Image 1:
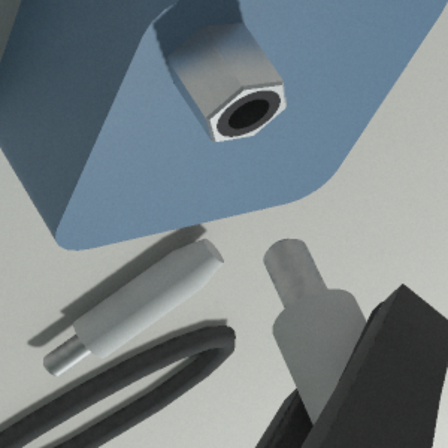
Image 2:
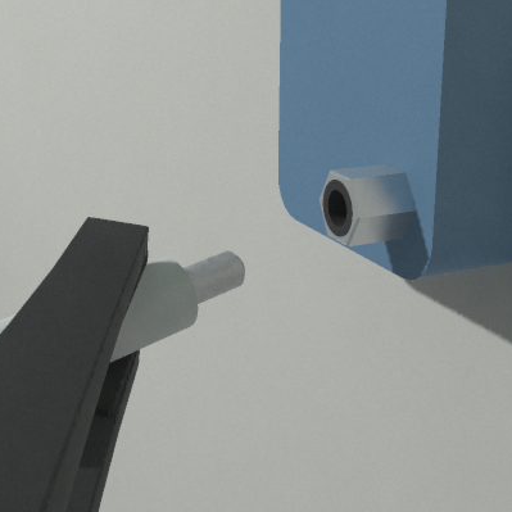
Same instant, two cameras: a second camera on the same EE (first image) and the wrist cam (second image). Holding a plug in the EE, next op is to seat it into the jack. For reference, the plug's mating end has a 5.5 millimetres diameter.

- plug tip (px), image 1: (282, 249)
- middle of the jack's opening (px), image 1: (248, 113)
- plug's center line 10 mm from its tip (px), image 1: (312, 311)
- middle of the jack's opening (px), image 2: (337, 208)
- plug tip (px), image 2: (236, 266)
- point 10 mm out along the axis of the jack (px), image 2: (283, 215)
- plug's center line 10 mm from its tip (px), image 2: (181, 290)
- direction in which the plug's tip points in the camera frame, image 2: [0.74, -0.28, 0.62]
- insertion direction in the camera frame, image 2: [0.88, -0.11, 0.46]
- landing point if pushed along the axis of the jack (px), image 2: (371, 246)
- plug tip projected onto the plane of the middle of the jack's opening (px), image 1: (189, 106)

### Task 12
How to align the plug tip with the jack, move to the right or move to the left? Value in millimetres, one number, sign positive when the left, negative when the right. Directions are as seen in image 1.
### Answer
-5.9

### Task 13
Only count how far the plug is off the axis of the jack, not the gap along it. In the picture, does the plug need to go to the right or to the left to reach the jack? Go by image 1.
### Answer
It needs to go to the right.

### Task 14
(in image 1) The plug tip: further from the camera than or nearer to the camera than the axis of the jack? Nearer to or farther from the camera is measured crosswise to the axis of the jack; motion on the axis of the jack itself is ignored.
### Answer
nearer

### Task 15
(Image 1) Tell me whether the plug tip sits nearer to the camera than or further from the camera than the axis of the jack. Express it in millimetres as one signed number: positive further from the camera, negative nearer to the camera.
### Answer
-9.4

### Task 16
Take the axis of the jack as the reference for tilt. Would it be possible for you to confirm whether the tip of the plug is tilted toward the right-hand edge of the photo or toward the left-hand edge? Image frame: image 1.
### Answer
It is tilted toward the right-hand edge.

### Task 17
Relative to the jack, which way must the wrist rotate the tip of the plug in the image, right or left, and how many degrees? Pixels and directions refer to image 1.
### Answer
Left, 5.9 degrees

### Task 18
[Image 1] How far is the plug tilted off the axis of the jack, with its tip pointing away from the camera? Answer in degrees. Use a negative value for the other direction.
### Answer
+14.5
